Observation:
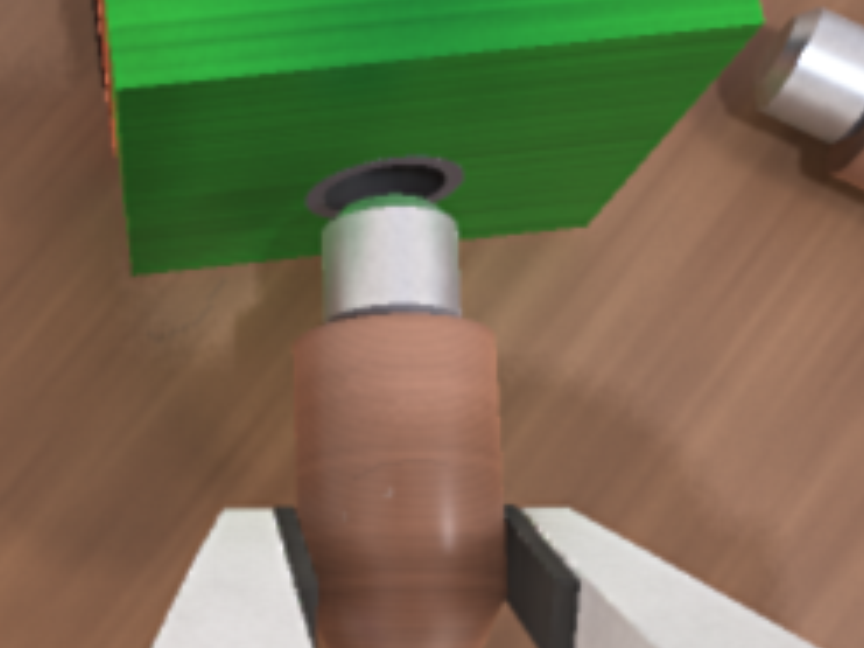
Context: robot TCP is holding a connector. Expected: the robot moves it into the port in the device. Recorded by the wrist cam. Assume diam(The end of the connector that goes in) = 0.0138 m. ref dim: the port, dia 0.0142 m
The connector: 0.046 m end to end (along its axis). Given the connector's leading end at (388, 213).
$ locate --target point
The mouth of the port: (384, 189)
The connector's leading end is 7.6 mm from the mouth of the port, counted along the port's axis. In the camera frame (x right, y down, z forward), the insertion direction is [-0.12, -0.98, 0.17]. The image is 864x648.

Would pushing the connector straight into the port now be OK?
No. Tilt the connector's tail end 6 degrees right and 2 degrees away from the camera, pivoting on its tip. Shift the connector 13 mm away from the camera. Then guide it straight in.
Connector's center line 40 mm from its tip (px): (402, 601)
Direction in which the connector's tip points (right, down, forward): [-0.01, -0.98, 0.19]
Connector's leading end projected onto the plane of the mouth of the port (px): (377, 144)
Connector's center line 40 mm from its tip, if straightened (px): (447, 598)
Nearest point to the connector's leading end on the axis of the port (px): (393, 253)
